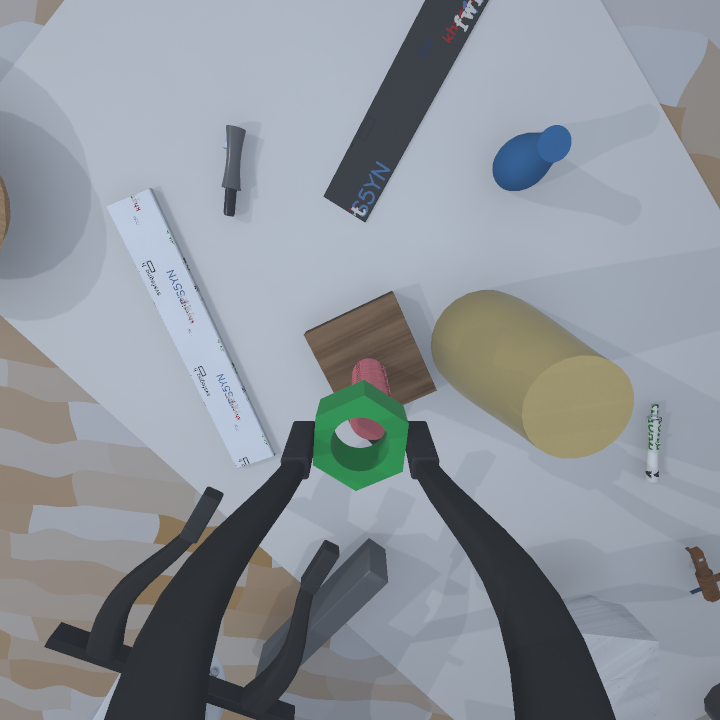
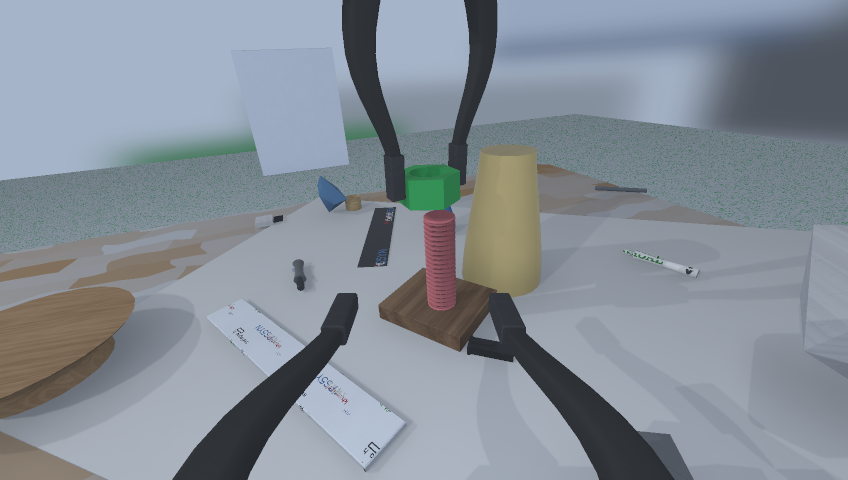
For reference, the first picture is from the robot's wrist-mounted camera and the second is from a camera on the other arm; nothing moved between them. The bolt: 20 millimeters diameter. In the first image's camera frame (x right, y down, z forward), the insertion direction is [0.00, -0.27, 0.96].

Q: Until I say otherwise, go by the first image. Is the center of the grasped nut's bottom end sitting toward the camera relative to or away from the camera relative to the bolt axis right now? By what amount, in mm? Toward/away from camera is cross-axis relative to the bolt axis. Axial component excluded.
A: Toward, 3 mm
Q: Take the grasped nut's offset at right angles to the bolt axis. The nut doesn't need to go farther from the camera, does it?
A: Yes, it does.
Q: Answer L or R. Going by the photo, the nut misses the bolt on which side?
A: L
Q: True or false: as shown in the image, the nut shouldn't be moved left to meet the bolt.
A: True
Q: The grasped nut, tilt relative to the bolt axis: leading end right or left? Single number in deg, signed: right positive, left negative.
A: 0.0
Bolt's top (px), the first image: x=372, y=419
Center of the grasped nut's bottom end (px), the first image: x=360, y=424
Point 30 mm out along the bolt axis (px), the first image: x=375, y=456
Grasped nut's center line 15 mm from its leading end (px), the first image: x=360, y=442
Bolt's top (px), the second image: x=439, y=215
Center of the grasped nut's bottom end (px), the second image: x=428, y=200
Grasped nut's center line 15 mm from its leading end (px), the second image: x=427, y=175
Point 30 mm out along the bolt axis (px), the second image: x=437, y=166
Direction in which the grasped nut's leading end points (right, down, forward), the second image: [0.05, 0.89, 0.45]
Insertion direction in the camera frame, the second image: [0.05, 0.89, 0.45]
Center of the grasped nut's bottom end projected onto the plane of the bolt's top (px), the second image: x=429, y=216
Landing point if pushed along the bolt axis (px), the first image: x=360, y=413
